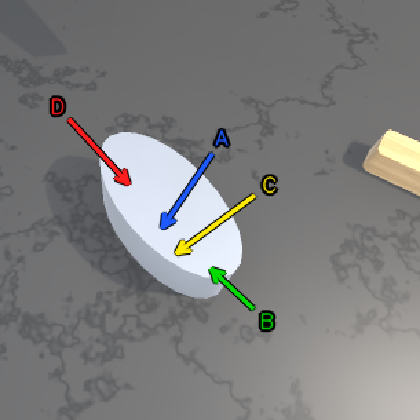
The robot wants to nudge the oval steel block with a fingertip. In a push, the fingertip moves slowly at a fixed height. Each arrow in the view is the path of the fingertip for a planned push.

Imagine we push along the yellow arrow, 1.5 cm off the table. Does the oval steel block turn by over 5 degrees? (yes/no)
yes
